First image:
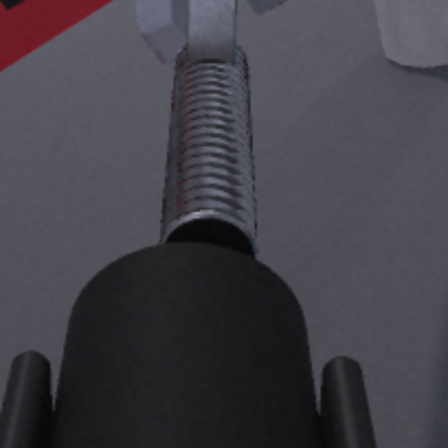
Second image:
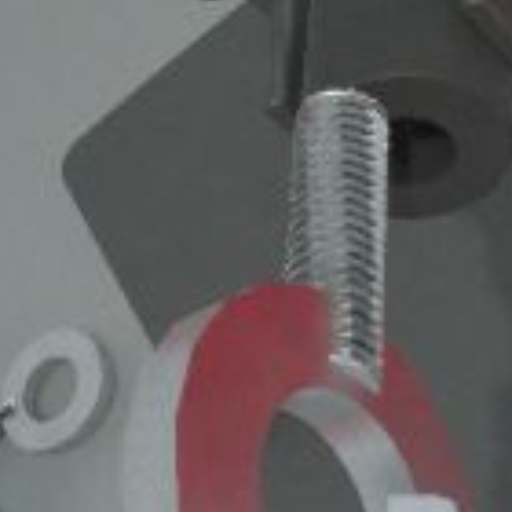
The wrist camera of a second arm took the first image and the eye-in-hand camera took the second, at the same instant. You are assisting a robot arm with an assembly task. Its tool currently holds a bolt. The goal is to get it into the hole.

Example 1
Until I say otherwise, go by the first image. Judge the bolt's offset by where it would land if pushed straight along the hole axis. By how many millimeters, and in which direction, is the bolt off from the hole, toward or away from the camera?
9 mm toward the camera
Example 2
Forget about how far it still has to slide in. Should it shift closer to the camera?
No
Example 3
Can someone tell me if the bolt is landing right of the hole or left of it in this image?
It's landing right of it.
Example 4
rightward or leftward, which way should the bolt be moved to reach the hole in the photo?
leftward
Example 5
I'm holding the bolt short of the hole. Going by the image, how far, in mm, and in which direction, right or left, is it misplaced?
2 mm, right
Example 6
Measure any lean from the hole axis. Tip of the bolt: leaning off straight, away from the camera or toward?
Toward
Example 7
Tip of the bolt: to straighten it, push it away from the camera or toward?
Away
